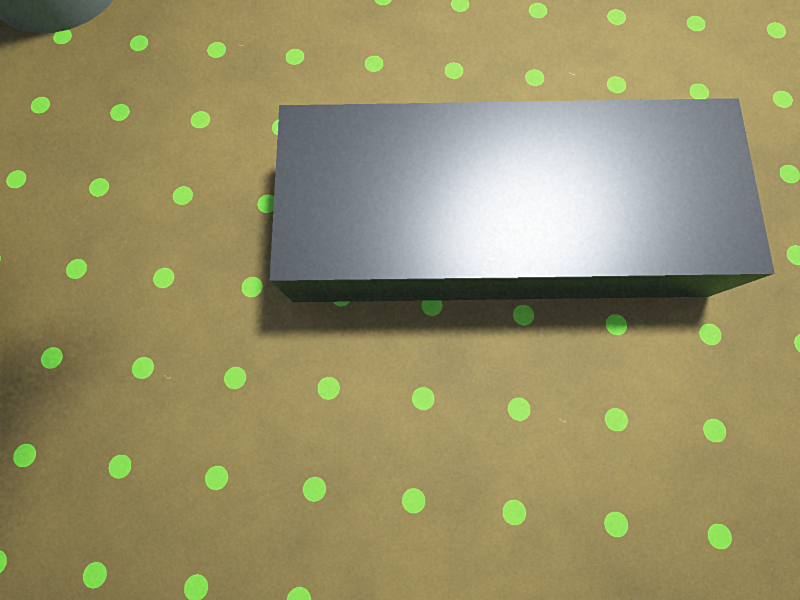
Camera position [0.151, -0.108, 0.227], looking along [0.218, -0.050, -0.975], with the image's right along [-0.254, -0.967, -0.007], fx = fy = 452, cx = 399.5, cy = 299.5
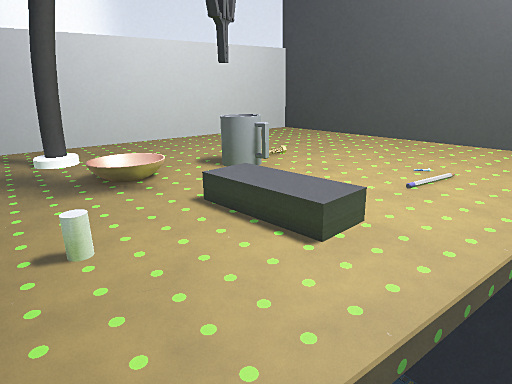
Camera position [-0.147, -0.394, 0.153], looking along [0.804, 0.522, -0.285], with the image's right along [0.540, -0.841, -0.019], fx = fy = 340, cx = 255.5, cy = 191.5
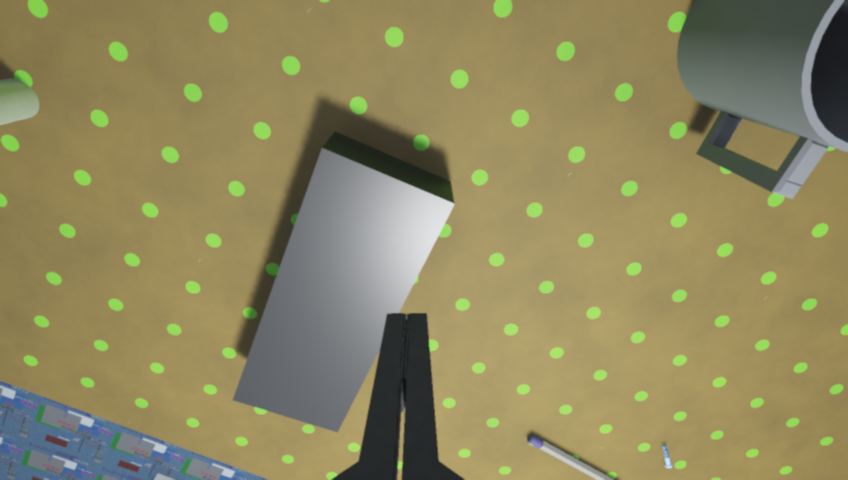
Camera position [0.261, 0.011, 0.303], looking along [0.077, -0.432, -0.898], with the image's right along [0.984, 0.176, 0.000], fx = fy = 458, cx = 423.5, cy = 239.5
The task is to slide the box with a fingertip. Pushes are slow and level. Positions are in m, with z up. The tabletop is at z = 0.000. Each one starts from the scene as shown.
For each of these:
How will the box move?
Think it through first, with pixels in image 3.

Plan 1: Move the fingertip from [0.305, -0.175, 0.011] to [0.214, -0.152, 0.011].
Center of mass: [336, 296]
Path: [438, 297] to [319, 252]
Looking along the push, its line passes 0.023 m right of the center of mass.
Pushing on the right turns it counterclockwise.
Answer: It slides, and turns counterclockwise by about 30° (seen from above).

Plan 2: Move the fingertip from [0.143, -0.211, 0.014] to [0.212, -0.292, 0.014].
Center of mass: [336, 296]
Path: [219, 308] to [304, 398]
Looking along the push, its line passes 0.086 m right of the center of mass.
Pushing on the right turns it counterclockwise.
Answer: It slides, and turns counterclockwise by about 20° (seen from above).
